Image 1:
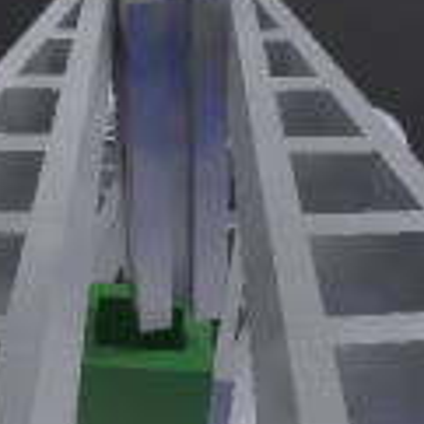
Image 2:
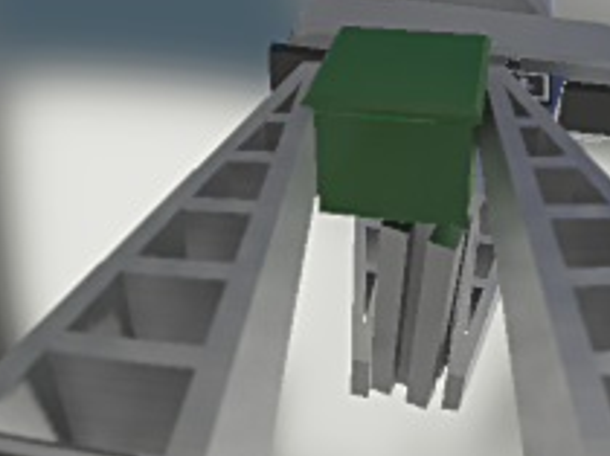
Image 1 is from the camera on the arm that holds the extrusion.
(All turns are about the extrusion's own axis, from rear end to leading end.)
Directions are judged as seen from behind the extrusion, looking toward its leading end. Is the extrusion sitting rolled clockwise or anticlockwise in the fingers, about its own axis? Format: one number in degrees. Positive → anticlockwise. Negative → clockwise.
13.4
